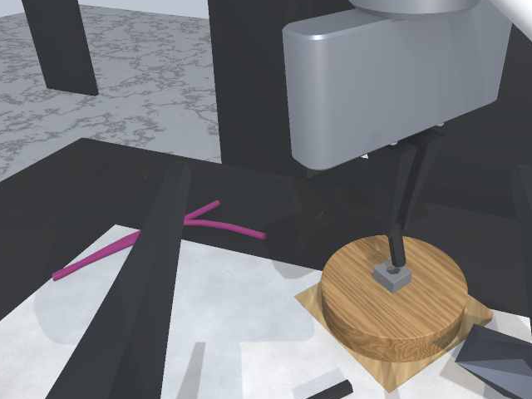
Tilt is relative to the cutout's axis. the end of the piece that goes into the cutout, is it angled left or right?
right
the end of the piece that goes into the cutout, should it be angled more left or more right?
left
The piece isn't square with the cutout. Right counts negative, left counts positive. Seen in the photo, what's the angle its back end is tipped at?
11°
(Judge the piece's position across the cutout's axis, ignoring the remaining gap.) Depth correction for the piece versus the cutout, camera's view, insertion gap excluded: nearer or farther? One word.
farther
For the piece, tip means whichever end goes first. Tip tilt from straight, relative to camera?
5° toward the camera.
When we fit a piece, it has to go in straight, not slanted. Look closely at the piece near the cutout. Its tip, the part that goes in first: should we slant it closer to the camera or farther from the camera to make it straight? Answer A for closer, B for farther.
B
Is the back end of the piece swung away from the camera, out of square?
Yes
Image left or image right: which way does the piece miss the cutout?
Image right
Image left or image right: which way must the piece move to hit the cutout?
Image left
